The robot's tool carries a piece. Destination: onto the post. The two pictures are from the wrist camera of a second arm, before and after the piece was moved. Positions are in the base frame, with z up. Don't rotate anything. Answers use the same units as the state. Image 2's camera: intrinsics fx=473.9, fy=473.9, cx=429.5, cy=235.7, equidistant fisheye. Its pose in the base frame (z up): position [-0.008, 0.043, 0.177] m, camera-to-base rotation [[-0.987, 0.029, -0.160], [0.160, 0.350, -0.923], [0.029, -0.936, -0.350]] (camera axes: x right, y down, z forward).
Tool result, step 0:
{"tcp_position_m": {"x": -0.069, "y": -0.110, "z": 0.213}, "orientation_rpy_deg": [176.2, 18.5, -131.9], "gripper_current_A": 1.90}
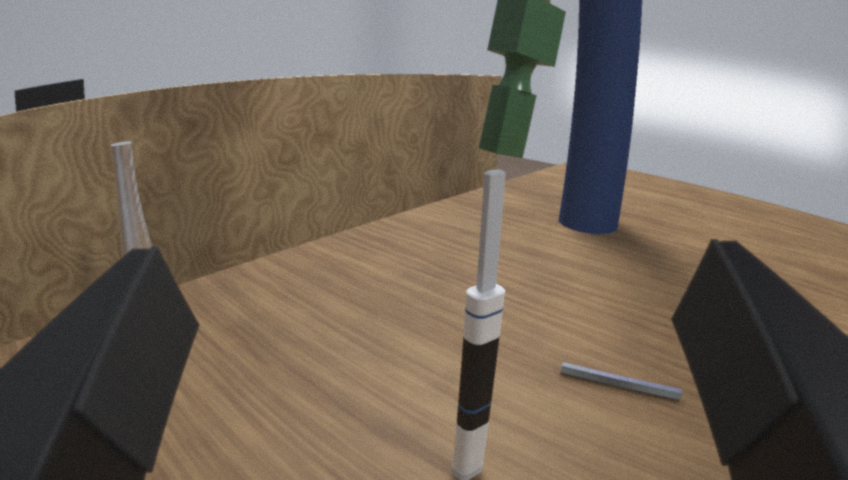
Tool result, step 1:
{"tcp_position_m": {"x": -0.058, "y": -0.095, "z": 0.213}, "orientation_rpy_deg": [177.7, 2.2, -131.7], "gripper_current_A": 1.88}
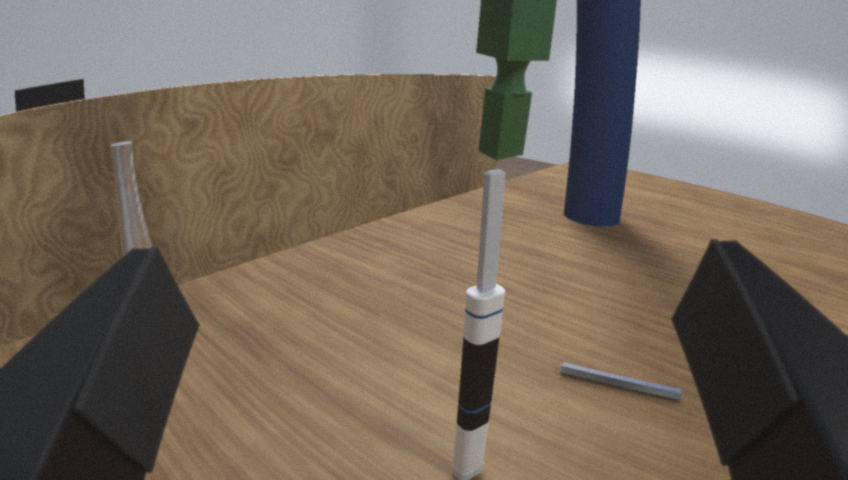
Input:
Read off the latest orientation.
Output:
[177.7, 2.2, -131.7]
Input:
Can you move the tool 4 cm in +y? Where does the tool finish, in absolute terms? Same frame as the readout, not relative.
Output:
{"x": -0.058, "y": -0.055, "z": 0.213}
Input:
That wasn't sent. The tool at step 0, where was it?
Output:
{"x": -0.069, "y": -0.110, "z": 0.213}
